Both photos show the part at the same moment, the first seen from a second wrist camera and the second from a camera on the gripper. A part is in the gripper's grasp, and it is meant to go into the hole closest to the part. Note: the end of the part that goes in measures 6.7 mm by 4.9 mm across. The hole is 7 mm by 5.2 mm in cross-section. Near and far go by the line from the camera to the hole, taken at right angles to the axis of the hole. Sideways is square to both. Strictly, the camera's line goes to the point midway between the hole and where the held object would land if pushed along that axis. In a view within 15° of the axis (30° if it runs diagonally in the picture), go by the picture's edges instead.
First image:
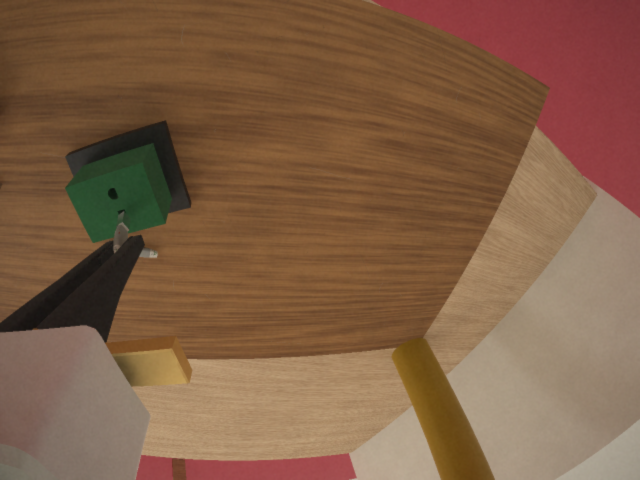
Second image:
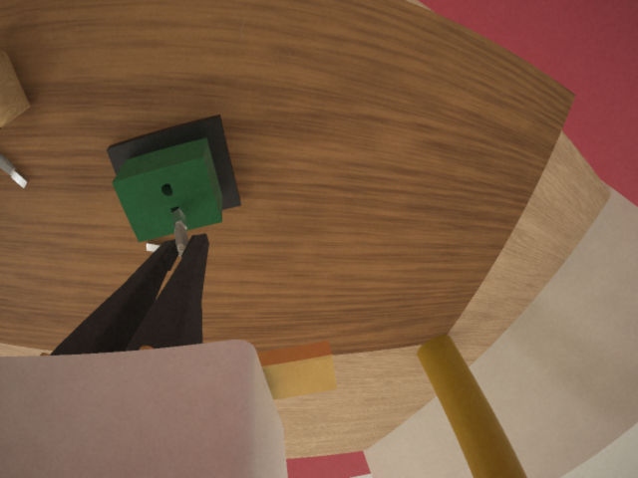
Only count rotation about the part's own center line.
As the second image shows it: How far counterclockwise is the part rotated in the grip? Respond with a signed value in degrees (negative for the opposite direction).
16

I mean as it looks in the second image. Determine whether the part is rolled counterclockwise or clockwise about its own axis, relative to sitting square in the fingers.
Counterclockwise

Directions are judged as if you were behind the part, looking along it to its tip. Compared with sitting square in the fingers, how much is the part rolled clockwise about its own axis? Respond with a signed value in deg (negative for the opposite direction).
-16

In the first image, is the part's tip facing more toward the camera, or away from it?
Away

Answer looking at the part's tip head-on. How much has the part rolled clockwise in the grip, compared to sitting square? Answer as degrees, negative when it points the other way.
16
